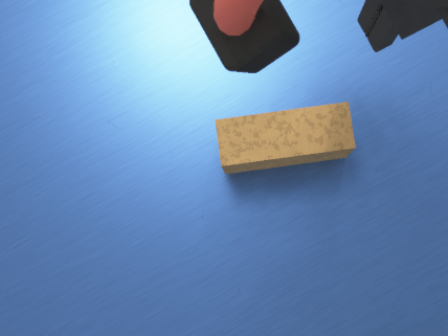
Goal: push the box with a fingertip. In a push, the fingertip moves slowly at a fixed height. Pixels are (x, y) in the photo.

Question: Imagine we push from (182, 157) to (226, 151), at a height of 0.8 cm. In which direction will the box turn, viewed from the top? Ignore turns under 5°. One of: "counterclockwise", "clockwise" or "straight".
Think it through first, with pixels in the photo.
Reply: In the photo, it goes mostly right.
The center of mass is at (283, 139).
The push's line passes through the center of mass.
Pushing right, through the center of mass, slides it with almost no turn.
Answer: straight
